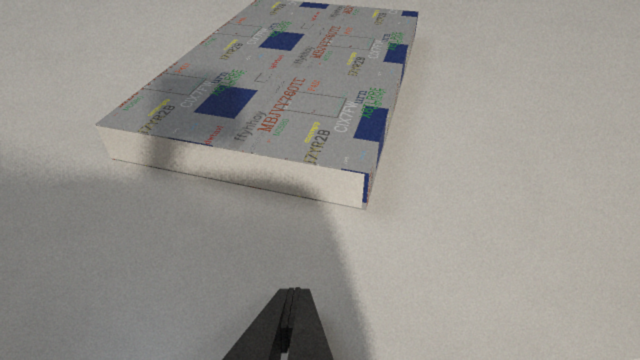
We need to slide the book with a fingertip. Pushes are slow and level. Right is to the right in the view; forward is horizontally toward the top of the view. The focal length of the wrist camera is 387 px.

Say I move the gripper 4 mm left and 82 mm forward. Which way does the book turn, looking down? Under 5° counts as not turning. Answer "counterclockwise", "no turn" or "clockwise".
no turn
